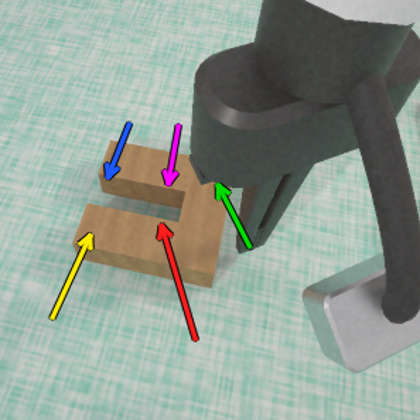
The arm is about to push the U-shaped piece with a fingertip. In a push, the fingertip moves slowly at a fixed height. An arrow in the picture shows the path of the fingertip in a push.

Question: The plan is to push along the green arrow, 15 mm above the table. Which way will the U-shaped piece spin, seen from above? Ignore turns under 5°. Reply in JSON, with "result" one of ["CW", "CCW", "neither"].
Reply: {"result": "CCW"}
